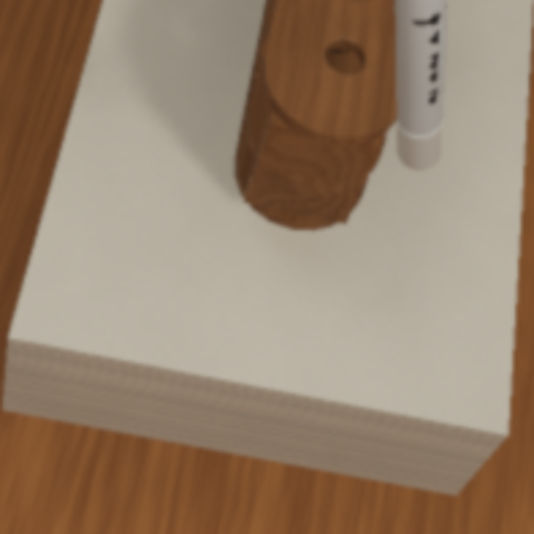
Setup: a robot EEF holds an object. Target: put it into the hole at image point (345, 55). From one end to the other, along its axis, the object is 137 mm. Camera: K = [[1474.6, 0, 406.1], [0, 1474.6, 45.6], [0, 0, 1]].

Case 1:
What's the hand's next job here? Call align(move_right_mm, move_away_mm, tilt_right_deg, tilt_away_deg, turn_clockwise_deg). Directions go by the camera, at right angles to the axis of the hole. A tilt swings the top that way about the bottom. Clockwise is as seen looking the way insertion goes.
align(-19.2, 37.4, 12, 10, 0)
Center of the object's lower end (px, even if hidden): (419, 153)
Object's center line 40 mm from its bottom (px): (420, 29)
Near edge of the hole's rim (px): (338, 70)
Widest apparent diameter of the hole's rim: 41 px
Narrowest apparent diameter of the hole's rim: 33 px
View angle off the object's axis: 26°
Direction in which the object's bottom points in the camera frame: [0.00, 0.50, 0.87]
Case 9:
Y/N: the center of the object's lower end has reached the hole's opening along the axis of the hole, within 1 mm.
No
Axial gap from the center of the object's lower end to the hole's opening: 33.9 mm
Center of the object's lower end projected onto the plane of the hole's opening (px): (372, 246)
